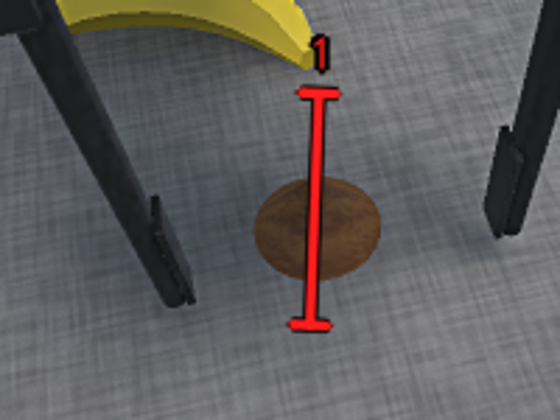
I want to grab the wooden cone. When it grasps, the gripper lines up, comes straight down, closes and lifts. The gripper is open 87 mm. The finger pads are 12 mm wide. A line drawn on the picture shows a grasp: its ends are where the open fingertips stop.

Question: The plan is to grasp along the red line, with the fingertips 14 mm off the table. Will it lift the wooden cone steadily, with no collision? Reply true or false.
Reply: false
